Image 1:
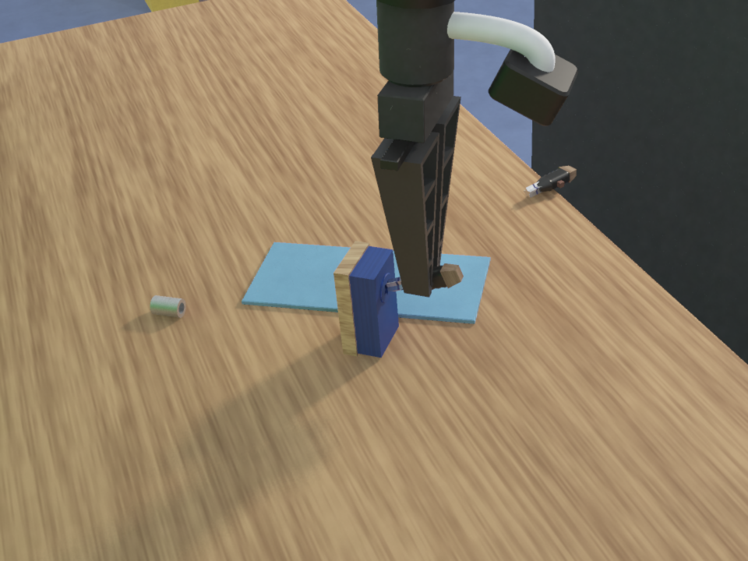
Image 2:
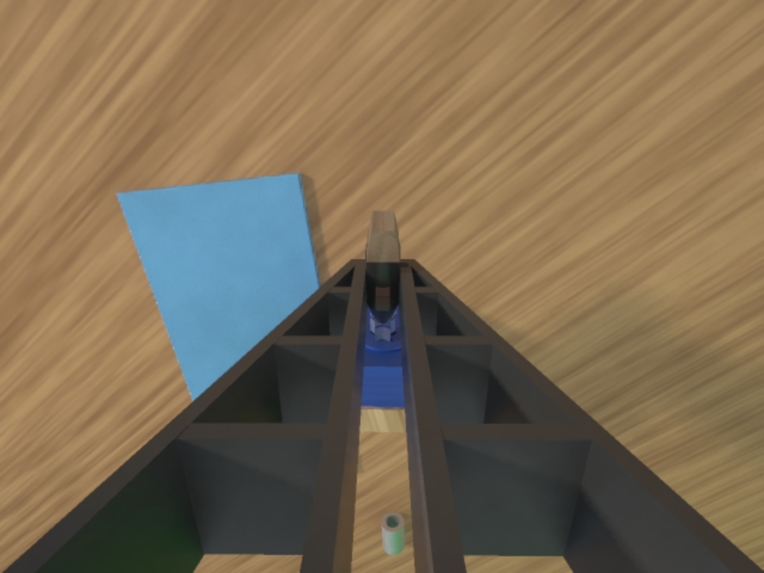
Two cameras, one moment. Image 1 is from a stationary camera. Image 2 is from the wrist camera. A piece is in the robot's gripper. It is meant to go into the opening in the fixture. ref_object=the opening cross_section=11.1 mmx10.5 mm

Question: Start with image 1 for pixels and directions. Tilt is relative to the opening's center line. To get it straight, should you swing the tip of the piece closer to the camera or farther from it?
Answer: closer

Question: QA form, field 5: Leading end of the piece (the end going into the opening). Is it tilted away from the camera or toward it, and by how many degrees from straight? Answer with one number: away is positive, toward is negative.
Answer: 12°

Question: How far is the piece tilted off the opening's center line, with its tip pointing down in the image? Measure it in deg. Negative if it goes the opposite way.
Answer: +17
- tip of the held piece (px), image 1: [389, 286]
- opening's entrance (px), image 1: [387, 288]
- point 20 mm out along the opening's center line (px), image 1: [416, 292]
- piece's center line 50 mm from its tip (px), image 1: [457, 273]
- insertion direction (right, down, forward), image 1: [-0.93, -0.15, 0.33]
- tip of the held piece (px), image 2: [382, 333]
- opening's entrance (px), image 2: [383, 334]
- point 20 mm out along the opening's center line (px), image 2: [385, 285]
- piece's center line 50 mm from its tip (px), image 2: [383, 224]
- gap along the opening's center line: 1.5 mm
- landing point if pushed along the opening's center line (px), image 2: [382, 336]
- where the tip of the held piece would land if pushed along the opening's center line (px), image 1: [387, 285]

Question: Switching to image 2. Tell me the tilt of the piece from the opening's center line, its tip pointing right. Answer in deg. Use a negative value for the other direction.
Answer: +1
